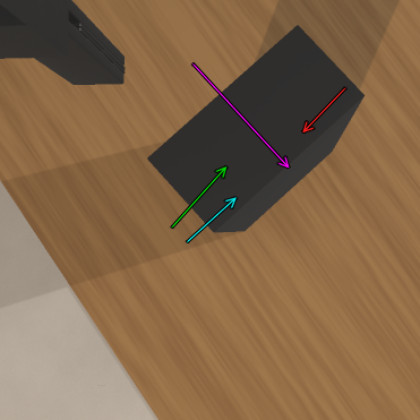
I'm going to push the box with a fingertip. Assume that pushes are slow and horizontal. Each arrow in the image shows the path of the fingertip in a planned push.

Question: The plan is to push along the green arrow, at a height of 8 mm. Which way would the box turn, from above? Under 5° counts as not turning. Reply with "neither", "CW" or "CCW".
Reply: CW
